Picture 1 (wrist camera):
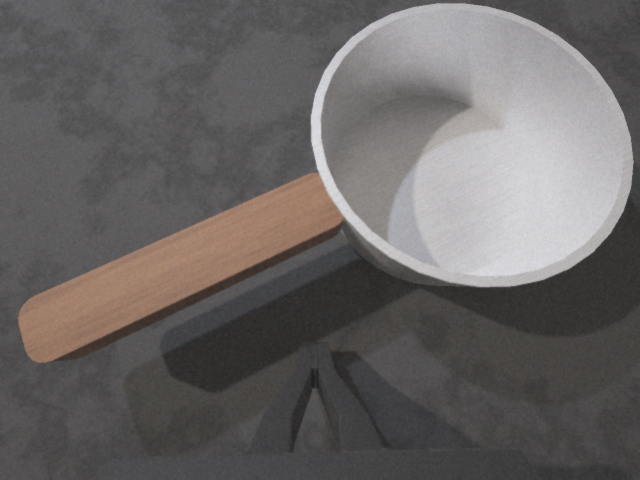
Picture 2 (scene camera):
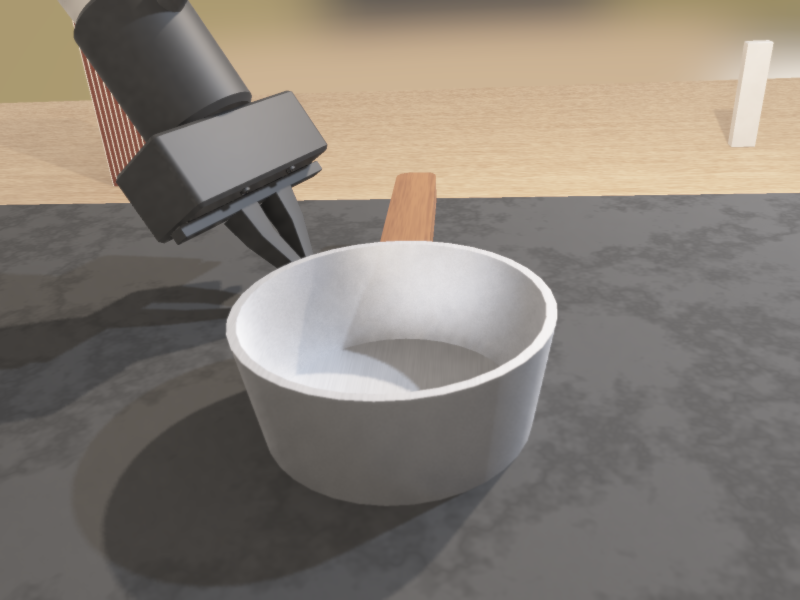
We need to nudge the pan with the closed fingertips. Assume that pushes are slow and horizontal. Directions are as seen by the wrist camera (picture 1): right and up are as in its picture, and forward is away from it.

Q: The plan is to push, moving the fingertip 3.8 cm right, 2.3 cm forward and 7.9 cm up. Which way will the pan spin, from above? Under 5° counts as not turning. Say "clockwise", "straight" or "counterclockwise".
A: clockwise
